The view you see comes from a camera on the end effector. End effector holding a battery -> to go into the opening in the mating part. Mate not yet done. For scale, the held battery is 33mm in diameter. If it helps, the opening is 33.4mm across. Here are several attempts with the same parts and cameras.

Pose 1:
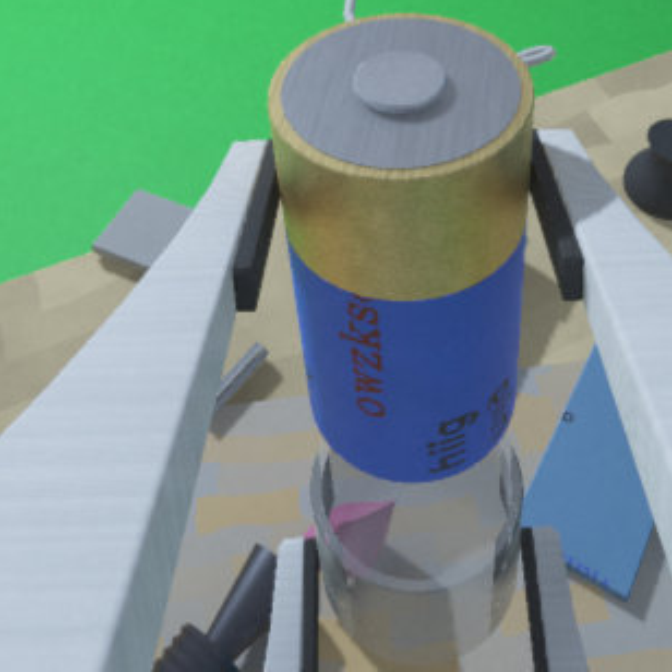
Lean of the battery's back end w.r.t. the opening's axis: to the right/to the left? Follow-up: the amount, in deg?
0°
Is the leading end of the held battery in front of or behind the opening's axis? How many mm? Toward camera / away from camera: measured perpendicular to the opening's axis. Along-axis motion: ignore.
0.0 mm
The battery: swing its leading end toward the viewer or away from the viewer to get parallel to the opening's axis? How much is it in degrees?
0°
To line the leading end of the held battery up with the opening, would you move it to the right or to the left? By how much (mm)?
0.0 mm
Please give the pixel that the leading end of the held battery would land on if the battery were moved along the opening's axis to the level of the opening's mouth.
[416, 480]

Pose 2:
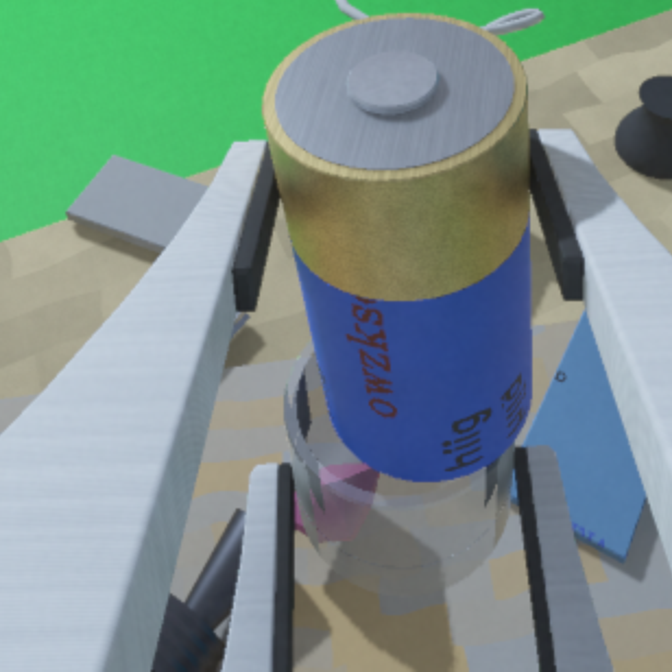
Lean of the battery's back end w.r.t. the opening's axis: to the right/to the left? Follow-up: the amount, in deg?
3° left
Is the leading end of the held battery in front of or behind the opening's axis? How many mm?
0.2 mm behind
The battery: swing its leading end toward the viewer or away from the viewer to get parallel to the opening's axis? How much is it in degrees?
0°
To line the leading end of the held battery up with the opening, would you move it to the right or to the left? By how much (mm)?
4.7 mm left
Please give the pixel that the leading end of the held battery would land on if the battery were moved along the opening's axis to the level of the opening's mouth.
[428, 392]

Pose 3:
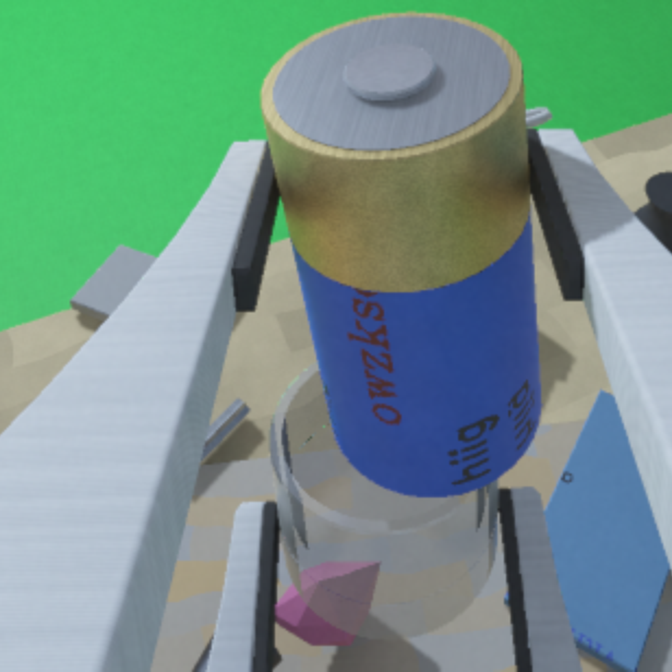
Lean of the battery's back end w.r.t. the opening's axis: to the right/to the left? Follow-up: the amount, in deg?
4° left
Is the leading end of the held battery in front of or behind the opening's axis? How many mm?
2.9 mm in front
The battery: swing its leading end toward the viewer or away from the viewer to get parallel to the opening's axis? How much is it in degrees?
3° toward
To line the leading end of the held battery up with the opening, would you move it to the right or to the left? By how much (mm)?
8.4 mm left
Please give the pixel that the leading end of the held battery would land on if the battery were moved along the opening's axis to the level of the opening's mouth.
[435, 439]

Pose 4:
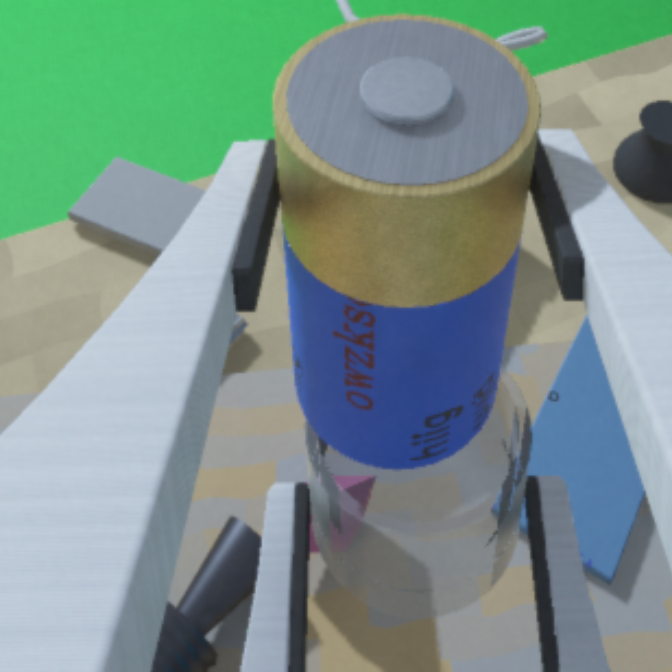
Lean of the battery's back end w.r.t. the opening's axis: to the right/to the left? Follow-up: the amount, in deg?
1° right
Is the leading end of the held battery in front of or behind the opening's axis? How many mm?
2.8 mm behind
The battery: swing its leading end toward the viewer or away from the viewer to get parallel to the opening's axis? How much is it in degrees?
4° toward
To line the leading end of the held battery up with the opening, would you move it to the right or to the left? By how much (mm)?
3.8 mm right
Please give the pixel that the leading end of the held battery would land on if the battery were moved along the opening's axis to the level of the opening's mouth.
[395, 405]
